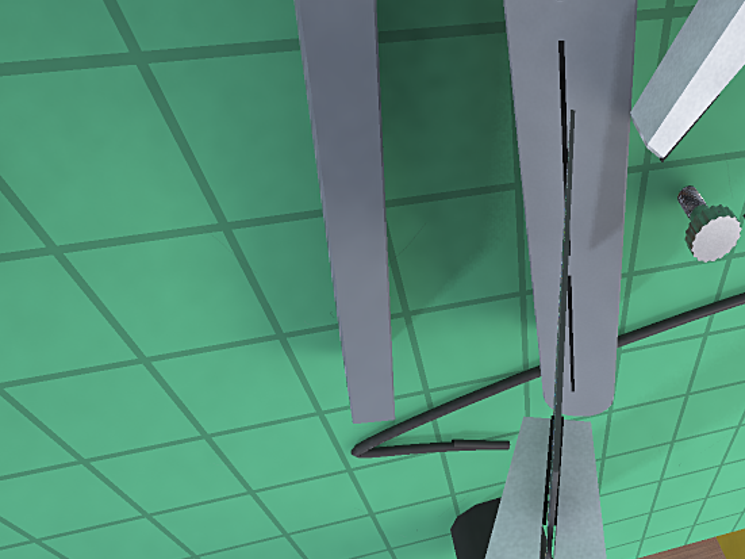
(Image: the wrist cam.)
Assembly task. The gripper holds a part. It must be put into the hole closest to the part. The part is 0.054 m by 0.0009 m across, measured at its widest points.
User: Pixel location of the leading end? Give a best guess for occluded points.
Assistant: [565, 218]
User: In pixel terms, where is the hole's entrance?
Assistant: [565, 164]
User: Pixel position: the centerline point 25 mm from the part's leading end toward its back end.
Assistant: [562, 293]
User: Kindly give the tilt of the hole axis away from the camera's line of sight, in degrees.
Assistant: 32
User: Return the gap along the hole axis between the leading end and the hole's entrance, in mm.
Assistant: 11.6
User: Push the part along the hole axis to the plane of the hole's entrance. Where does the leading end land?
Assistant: [568, 190]
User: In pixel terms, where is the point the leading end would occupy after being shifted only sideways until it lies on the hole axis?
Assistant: [562, 193]
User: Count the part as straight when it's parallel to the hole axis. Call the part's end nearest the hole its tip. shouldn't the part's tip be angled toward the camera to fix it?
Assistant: no
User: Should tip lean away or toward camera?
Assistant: away
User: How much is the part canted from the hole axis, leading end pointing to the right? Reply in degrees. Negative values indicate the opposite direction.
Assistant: -1
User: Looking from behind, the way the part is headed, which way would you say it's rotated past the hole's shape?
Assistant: Clockwise.
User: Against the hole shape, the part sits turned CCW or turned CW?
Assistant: CW
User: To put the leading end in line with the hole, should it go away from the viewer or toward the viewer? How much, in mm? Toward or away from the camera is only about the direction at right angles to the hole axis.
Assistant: 6.7 mm toward
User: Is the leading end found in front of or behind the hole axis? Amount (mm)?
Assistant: 6.7 mm behind
